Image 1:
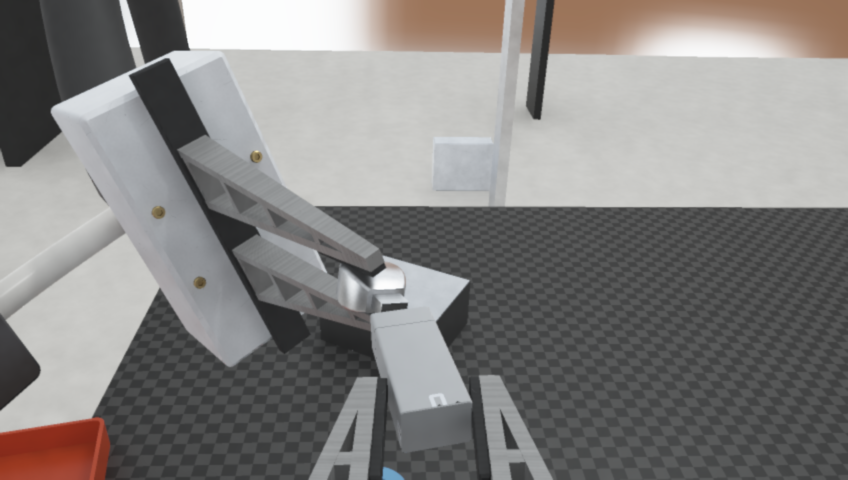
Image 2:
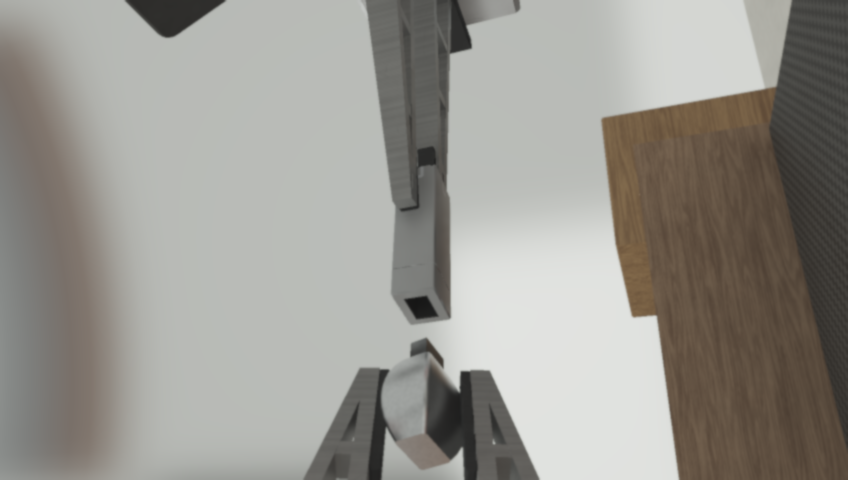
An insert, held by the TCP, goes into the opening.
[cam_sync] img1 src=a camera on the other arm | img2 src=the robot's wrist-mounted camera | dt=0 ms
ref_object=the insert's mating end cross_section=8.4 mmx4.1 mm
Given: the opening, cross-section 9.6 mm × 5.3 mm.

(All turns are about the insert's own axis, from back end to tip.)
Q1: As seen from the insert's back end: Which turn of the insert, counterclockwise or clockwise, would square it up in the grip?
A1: Clockwise
